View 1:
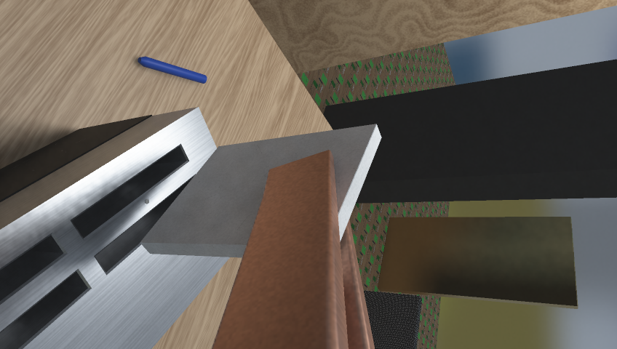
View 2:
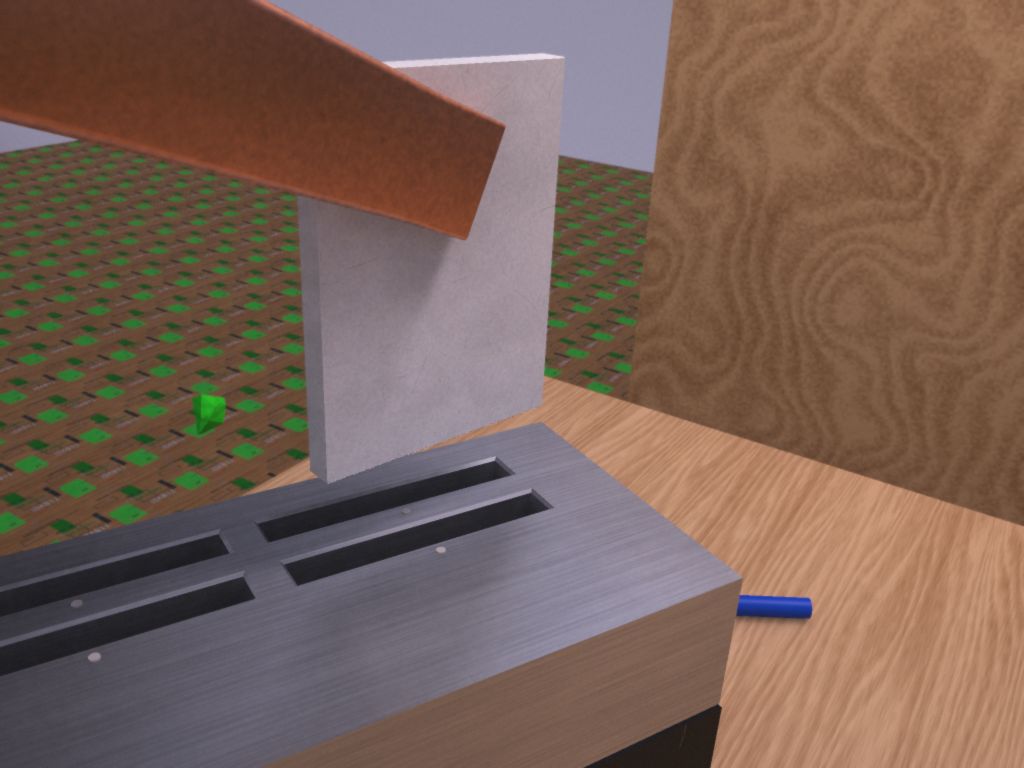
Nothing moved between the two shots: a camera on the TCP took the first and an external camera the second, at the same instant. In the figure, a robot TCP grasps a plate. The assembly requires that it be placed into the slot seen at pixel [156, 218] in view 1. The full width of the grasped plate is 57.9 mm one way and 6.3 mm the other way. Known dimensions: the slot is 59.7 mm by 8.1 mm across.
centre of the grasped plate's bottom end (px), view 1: [187, 194]
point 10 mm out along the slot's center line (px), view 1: [172, 218]
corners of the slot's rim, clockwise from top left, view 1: [96, 256], [195, 175], [202, 189], [107, 272]
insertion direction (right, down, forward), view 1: [-0.86, 0.05, 0.51]
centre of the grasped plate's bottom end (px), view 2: [434, 436]
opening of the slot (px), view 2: [424, 532]
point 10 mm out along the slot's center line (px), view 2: [424, 493]
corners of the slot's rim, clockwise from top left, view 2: [283, 561], [531, 490], [550, 507], [297, 583]
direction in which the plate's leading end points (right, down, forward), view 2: [-0.05, 0.91, 0.42]
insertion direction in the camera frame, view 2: [-0.05, 0.90, 0.43]
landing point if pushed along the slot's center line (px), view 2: [433, 507]
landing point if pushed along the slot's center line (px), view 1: [158, 195]
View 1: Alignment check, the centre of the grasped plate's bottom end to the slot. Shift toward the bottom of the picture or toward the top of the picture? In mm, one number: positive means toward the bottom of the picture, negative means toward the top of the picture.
9.9
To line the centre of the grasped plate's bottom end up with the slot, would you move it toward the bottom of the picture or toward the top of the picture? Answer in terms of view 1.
down
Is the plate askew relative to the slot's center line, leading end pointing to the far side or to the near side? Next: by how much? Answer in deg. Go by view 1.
0°
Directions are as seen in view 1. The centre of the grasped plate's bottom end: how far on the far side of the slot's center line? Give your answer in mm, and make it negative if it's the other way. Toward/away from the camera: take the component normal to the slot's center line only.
1.0
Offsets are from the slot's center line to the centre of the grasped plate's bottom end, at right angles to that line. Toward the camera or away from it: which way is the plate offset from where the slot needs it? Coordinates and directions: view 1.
Away
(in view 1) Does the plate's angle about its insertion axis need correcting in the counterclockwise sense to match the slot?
No.
